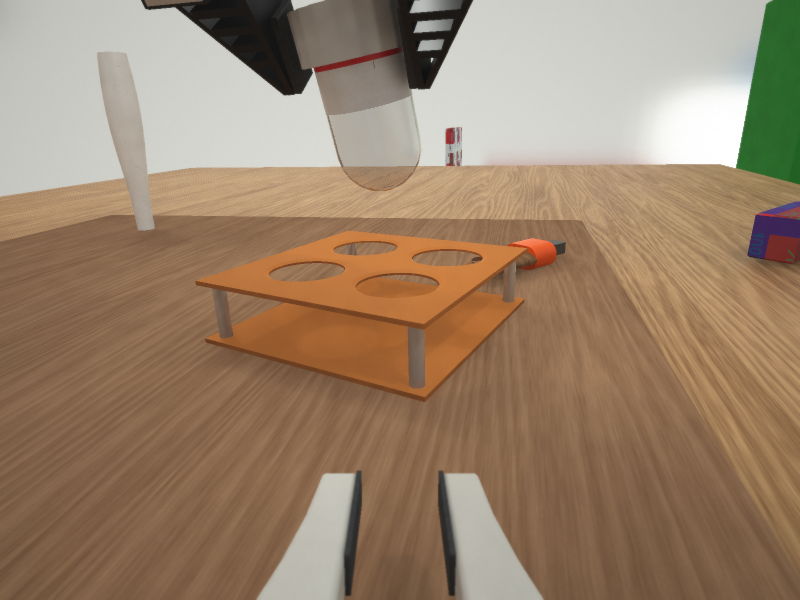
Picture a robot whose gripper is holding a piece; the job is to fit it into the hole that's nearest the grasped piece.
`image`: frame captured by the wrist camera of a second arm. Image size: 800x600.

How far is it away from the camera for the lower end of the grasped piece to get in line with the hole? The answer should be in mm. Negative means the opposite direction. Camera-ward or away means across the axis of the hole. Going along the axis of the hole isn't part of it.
6.8

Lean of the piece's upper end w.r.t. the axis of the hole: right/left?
left

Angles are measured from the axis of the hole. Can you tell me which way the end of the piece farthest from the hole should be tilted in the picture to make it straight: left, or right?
Right

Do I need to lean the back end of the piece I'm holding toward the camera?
No.

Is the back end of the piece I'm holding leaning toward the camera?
Yes.

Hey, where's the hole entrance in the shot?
(397, 282)

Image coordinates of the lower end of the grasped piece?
(388, 188)

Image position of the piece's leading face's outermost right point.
(396, 186)

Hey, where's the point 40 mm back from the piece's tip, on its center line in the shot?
(356, 48)

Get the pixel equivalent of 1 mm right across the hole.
2.9

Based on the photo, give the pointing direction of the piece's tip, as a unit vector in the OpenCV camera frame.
[0.21, 0.87, 0.45]

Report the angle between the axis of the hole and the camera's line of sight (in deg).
72 degrees

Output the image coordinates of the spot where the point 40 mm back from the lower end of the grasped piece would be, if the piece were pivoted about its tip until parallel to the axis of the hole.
(383, 46)

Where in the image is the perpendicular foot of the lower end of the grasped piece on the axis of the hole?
(394, 185)
